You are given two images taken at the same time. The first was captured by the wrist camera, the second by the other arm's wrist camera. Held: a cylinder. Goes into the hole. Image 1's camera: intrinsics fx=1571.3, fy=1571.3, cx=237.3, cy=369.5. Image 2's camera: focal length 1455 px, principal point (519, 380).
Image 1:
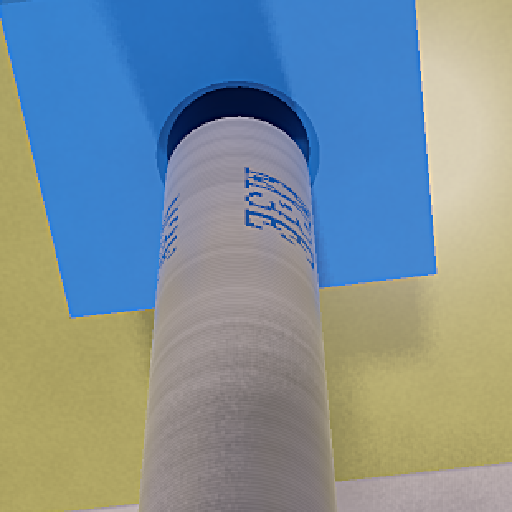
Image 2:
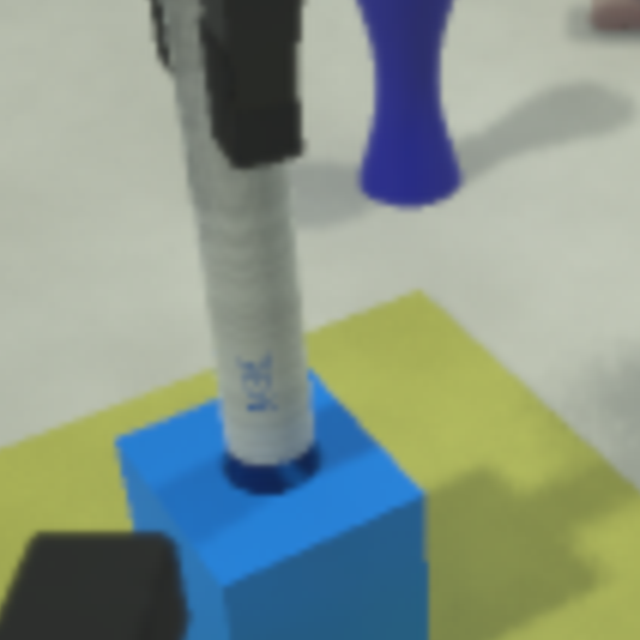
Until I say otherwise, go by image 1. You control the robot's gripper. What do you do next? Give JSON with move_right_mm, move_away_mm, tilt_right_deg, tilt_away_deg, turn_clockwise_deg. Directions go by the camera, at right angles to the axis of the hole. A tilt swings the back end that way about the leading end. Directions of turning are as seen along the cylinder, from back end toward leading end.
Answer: {"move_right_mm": 0.0, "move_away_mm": -0.1, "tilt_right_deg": 0, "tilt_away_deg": 0, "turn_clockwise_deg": 0}
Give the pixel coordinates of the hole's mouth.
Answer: (238, 157)
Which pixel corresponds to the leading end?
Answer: (237, 183)
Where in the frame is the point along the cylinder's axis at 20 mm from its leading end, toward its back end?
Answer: (237, 290)
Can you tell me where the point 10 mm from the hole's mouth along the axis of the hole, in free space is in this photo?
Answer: (238, 205)
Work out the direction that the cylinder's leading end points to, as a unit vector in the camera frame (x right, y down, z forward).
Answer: [0.00, -0.55, 0.83]
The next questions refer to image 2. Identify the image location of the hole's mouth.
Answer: (272, 460)
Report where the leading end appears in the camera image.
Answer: (269, 434)
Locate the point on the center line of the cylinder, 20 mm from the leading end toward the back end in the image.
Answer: (257, 332)
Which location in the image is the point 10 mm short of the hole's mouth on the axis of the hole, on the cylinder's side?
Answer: (266, 412)
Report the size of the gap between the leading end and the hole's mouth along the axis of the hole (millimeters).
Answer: 5.4
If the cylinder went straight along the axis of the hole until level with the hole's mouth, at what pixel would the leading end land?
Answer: (272, 460)
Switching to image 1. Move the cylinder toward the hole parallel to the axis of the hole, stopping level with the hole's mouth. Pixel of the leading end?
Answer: (237, 157)
